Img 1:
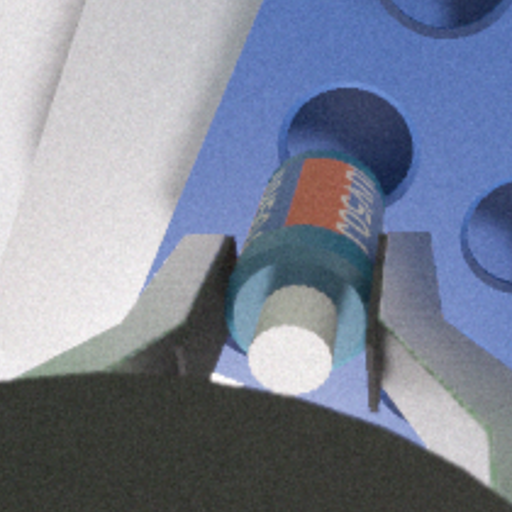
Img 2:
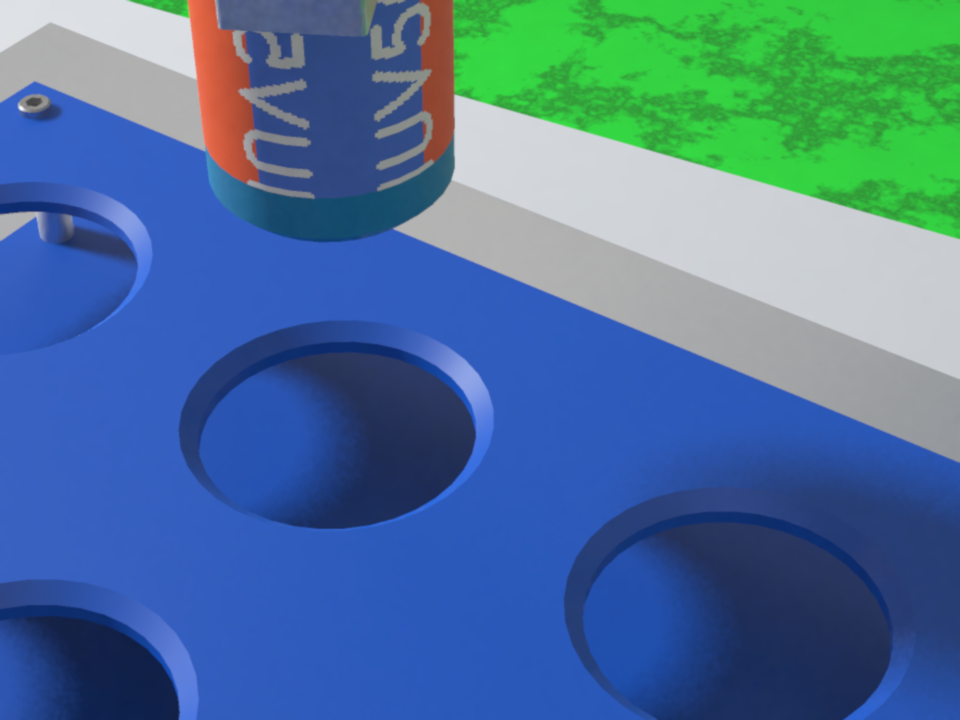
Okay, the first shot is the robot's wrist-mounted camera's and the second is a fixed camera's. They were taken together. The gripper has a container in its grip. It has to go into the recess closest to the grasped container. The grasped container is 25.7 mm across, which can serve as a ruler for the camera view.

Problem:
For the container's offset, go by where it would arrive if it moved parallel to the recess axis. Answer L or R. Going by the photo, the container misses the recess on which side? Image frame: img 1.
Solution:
L
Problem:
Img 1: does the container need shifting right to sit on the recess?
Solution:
yes
